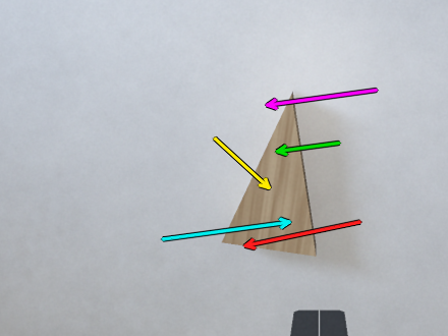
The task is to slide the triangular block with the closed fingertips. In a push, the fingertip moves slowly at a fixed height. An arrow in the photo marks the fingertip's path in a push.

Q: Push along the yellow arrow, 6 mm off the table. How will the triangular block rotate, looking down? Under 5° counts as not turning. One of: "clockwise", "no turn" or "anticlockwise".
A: no turn
